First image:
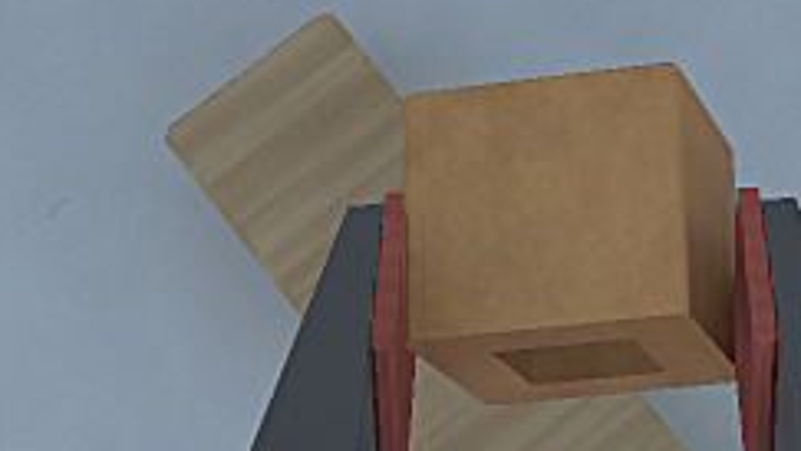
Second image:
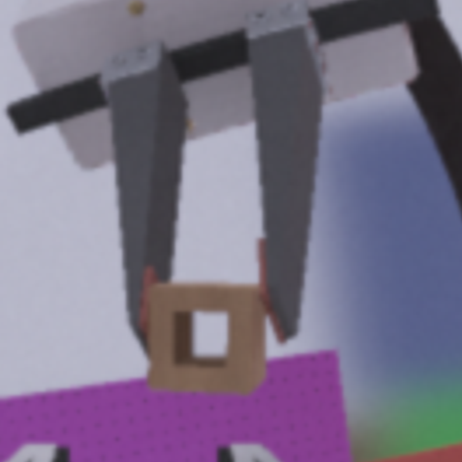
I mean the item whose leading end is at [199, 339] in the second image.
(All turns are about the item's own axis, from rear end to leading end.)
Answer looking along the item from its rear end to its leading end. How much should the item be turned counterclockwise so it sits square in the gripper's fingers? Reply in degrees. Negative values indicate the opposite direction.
-15
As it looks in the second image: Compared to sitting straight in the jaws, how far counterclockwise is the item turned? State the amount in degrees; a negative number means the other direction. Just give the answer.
-15
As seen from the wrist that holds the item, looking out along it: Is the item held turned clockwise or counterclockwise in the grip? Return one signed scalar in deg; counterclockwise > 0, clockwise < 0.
15
